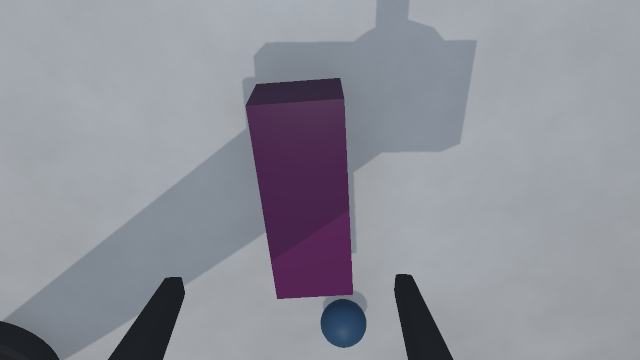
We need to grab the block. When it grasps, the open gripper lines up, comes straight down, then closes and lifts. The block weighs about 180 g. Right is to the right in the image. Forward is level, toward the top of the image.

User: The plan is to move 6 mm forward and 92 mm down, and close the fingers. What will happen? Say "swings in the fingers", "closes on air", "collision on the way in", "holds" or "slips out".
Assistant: holds

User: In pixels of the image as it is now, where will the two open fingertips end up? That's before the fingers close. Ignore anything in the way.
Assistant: [234, 149] and [366, 147]

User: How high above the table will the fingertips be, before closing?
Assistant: 27 mm
